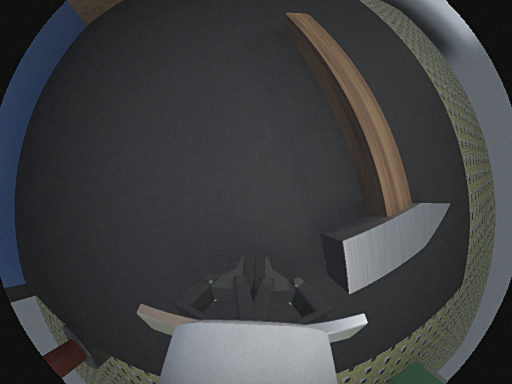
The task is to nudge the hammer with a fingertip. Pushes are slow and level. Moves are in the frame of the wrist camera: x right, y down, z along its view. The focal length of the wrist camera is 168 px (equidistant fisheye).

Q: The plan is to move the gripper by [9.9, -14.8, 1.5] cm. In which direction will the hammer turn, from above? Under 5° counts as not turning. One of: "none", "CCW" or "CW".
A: CW

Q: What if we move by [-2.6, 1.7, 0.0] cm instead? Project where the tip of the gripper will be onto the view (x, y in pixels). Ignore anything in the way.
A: [212, 286]

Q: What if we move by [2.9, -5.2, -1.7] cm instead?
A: [316, 171]

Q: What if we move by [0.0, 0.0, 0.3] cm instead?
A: [254, 261]
